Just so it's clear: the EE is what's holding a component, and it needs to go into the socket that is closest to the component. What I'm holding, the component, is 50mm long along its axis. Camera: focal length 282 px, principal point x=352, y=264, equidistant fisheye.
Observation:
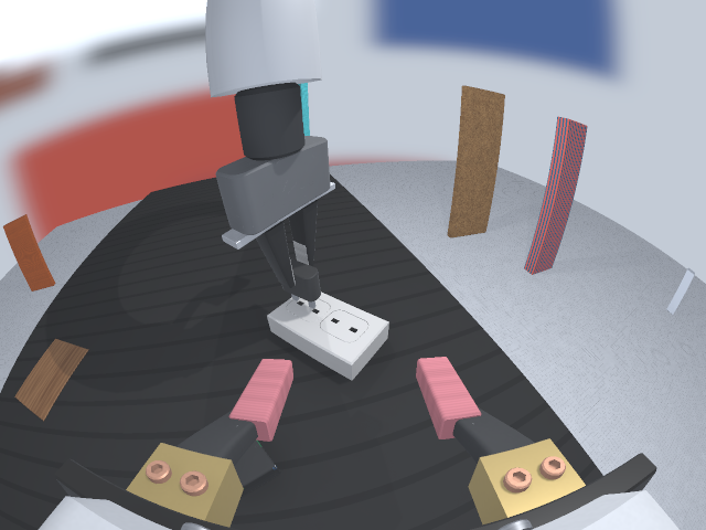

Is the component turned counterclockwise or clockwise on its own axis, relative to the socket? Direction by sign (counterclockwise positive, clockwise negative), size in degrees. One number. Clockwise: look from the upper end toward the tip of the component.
+6
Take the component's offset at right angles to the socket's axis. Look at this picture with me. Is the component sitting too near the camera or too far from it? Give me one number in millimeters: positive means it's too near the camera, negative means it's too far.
-6.2 mm
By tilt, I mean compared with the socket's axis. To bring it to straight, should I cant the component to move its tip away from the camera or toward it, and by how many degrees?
Tip toward the camera, 7°
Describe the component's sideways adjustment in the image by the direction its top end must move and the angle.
Right, 2°
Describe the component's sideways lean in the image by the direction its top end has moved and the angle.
Left, 2°
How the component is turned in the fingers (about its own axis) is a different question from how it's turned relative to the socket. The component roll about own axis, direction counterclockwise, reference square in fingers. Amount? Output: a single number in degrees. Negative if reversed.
+6
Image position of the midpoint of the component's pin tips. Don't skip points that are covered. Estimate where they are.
x=304, y=303
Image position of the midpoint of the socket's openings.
x=307, y=307
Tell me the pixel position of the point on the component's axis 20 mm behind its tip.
x=301, y=289
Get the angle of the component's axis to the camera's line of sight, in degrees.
43
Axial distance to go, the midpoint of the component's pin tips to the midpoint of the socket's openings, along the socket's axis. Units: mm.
1.1 mm
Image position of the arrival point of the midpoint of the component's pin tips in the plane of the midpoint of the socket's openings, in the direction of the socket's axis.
x=304, y=303
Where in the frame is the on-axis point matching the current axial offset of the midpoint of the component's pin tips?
x=307, y=306
